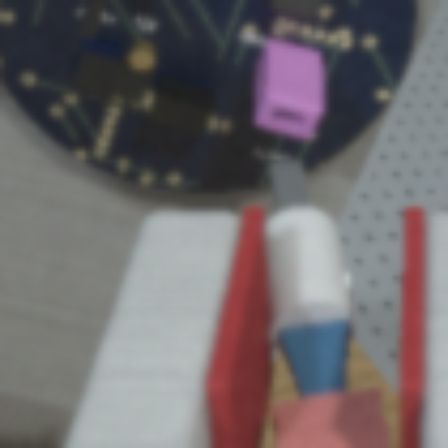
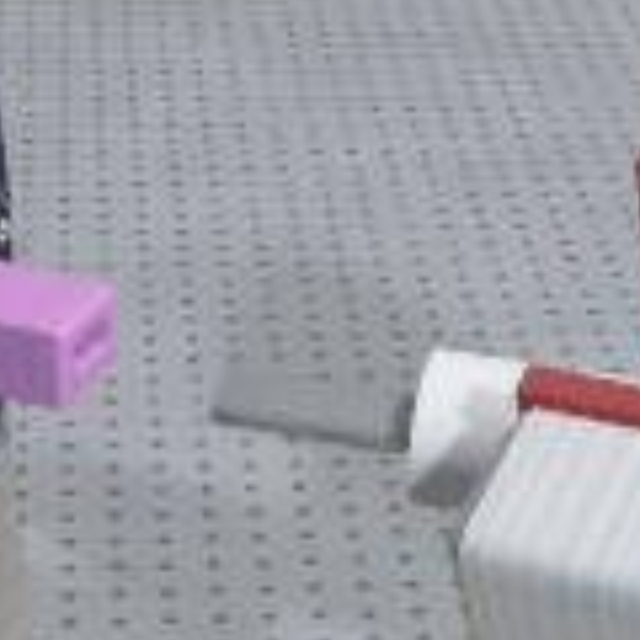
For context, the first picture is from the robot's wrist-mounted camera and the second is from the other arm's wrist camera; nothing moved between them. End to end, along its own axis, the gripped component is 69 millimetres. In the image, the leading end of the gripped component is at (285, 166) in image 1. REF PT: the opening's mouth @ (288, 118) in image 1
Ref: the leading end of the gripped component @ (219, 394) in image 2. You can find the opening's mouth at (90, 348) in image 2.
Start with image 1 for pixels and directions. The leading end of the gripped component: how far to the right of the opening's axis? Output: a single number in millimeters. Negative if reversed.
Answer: 0
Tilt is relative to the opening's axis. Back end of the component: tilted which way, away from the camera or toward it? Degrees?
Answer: Away from the camera, 3°
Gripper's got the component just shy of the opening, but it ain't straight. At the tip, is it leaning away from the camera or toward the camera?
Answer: Toward
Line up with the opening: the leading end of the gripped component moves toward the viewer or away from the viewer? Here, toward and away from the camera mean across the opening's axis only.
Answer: Toward
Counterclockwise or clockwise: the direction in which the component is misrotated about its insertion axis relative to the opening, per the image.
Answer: counterclockwise
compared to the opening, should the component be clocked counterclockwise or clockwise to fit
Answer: clockwise
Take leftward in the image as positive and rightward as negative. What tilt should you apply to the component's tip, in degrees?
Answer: -6°
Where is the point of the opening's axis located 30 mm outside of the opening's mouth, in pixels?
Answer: (288, 260)
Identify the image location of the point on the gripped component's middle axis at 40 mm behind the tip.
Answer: (324, 395)
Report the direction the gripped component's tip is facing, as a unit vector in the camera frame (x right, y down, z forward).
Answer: [-0.19, -0.56, 0.81]
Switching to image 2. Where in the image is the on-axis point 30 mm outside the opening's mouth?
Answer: (512, 441)
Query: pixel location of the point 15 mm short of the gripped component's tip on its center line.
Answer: (438, 429)
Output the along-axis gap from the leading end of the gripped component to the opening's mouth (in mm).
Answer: 9 mm
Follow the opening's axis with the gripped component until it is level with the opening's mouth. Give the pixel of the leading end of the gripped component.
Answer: (92, 365)
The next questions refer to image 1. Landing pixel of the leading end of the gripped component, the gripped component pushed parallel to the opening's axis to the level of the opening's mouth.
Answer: (286, 126)
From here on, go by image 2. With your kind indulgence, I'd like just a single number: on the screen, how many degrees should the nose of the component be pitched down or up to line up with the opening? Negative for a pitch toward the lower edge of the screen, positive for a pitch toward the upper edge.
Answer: +3°
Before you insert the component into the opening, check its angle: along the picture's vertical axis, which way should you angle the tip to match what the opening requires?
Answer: Up
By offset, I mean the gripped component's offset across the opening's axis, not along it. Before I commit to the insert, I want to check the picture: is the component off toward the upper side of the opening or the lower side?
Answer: It's off toward the lower side in the picture.
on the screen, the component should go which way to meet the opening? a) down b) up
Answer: b
